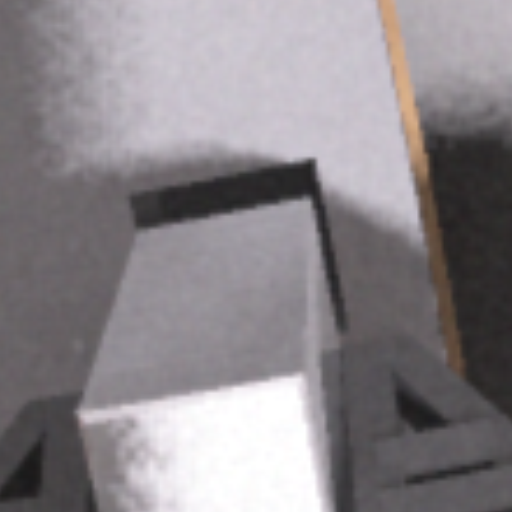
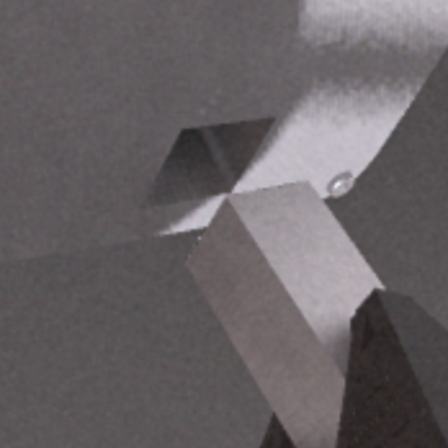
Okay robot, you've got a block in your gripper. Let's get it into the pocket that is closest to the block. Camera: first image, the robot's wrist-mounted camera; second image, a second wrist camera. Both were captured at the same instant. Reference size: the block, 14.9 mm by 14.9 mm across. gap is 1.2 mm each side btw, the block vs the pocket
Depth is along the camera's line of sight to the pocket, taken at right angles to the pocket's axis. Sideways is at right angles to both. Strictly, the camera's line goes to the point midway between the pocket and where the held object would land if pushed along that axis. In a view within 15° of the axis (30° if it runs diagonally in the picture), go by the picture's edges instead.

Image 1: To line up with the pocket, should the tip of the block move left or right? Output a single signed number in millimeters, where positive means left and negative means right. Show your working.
Tip at (241, 293), pocket at (239, 264)
Gap along the axis ≈ 10.4 mm
Pushed straight in, it lands at (246, 255)
Its miss has a component of 5.1 px right
Scale that way ≈ 10.94 px/mm
Offset = 5.1 / 10.94 = 0.5 mm
Answer: 0.5
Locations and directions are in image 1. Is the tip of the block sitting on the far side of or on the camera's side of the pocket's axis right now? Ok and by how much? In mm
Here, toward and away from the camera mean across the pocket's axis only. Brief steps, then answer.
Image 1: tip at (241, 293), pocket at (239, 264)
Image 2: tip at (245, 219), pocket at (208, 163)
Let g be the gap along the axis, d the offset away from image 1's camera, and s the offset to the right in image 1
s ≈ 0.5 mm
In image 1 it looks 2.4 mm out along the axis: 0.32 g + 0.95 d = 2.4
In image 2 it looks 9.7 mm out along the axis: 0.87 g - 0.42 d + 0.23 s = 9.7
Solving: g = 10.5 mm, d = -1.0 mm
Answer: 1.0 mm to the camera's side
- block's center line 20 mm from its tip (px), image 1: (228, 379)
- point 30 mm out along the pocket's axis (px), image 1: (221, 388)
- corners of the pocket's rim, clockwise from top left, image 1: (128, 194), (315, 157), (349, 332), (165, 366)
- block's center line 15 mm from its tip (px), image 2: (298, 301)
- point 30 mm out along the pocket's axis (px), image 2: (314, 326)
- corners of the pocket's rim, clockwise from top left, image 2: (181, 129), (277, 116), (231, 193), (138, 209)
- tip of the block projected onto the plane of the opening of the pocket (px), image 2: (210, 166)
